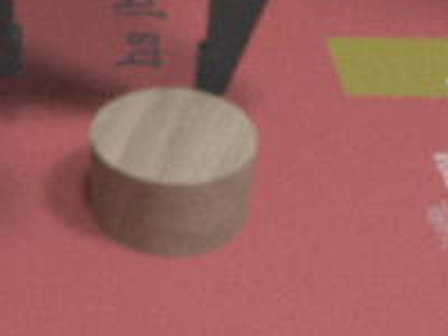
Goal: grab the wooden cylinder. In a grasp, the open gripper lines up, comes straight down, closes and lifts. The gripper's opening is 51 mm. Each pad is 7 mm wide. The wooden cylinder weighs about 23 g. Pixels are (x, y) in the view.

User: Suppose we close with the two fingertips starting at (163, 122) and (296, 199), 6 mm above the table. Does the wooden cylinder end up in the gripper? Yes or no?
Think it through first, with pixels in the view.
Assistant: Way in: clear.
The fingers overlap it by 19 mm from their tips.
They only catch its edge, so the first finger pushes it aside.
Answer: No
